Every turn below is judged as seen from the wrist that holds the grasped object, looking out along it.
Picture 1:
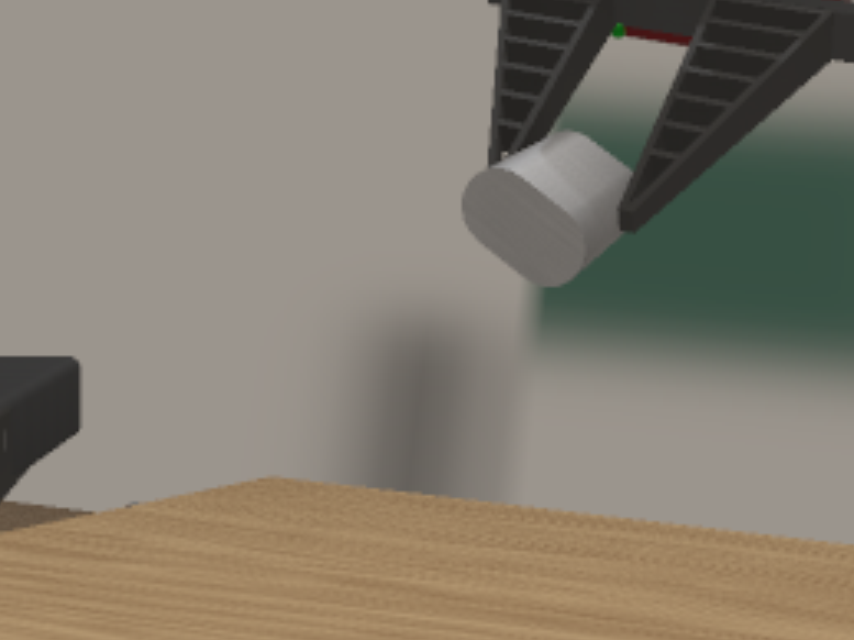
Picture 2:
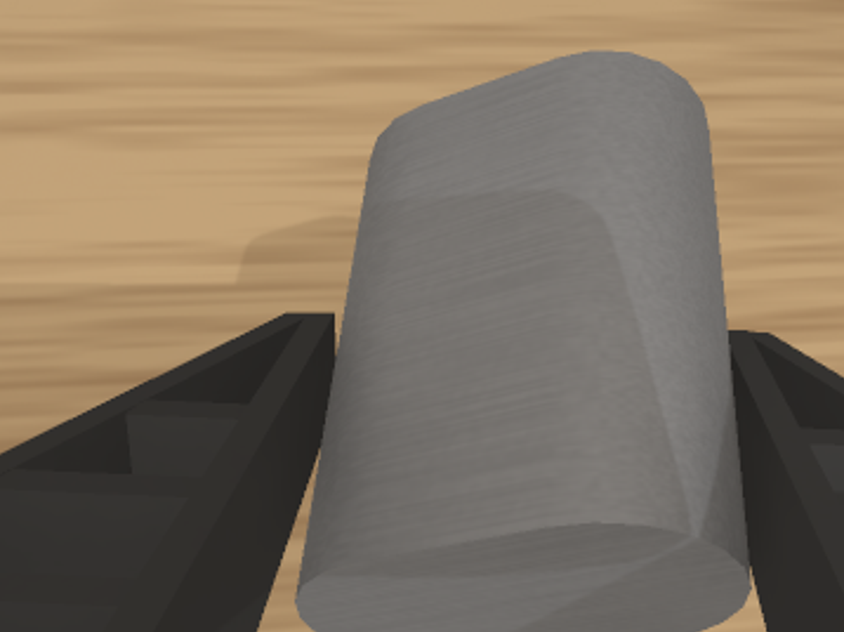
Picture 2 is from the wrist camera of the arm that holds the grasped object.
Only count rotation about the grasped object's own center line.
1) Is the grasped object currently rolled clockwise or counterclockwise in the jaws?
counterclockwise
